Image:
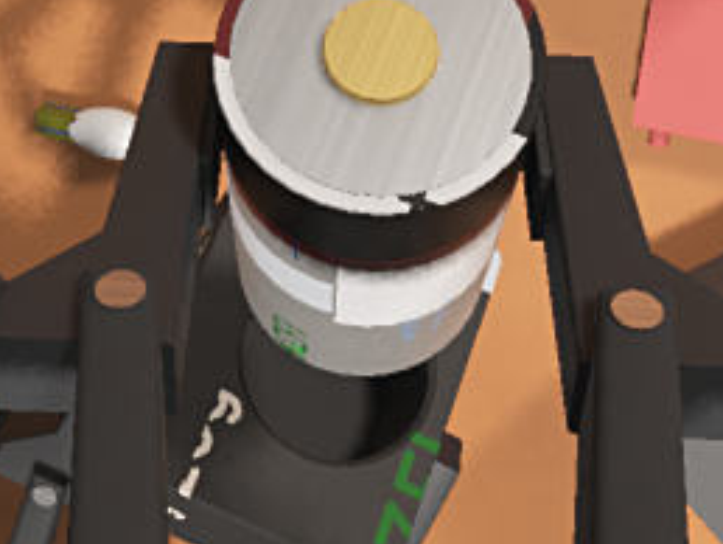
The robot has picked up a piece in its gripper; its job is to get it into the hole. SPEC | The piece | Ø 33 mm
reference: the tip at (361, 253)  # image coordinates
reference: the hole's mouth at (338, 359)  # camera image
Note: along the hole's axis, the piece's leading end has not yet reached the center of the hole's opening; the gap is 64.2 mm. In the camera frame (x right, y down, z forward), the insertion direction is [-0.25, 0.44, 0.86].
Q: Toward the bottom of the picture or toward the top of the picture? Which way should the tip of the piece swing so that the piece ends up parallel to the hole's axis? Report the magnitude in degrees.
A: 1° up
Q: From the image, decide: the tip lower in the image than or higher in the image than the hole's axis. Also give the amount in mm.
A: 1.9 mm lower
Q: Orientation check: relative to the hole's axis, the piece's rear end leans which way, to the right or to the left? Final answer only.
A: Left
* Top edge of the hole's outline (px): (337, 265)
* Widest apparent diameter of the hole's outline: 199 px
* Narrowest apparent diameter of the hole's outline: 182 px
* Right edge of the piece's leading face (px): (484, 252)
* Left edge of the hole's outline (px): (243, 353)
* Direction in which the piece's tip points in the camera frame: [0.01, 0.47, 0.88]
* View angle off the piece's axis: 19°
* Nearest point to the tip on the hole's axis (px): (471, 248)
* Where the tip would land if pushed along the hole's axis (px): (250, 365)
